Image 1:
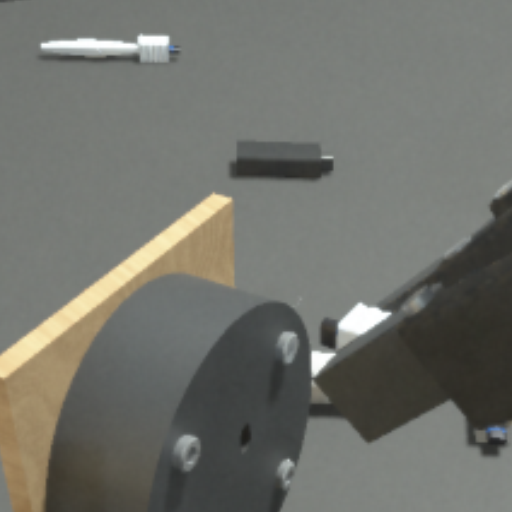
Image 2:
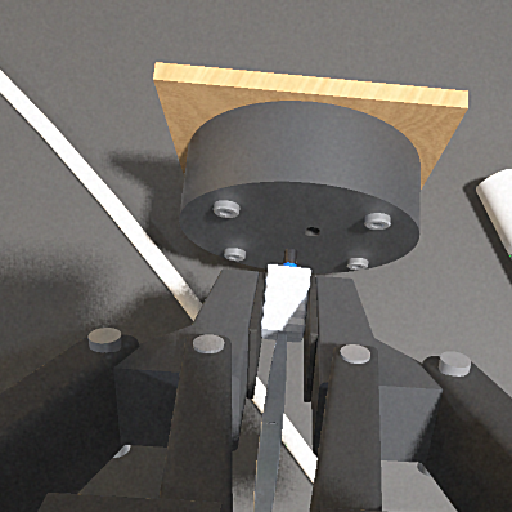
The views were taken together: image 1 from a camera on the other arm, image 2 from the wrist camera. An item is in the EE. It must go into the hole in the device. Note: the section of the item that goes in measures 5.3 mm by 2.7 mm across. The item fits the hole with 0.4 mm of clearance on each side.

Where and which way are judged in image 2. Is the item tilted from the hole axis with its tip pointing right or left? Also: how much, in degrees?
2° right

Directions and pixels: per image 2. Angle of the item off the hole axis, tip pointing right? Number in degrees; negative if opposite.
2

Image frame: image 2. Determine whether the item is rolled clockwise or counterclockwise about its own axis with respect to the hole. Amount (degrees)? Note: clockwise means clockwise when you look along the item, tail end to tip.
0°

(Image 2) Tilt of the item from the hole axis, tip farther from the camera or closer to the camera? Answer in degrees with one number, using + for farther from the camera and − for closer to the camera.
1

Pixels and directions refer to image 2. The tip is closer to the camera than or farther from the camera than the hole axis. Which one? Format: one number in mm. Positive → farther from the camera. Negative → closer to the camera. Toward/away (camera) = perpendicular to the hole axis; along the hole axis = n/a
-34.8

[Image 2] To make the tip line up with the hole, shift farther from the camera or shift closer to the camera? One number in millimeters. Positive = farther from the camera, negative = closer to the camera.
34.8

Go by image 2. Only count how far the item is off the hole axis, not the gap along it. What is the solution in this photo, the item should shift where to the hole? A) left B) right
B

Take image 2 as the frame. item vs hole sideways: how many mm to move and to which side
4.7 mm, right
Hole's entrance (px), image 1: [245, 438]
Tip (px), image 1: [323, 331]
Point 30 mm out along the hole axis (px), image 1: [382, 485]
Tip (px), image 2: [291, 252]
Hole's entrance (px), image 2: [312, 231]
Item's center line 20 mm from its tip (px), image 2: [280, 347]
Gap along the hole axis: 18.9 mm
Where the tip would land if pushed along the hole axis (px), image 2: [297, 169]
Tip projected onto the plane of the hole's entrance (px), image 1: [225, 301]
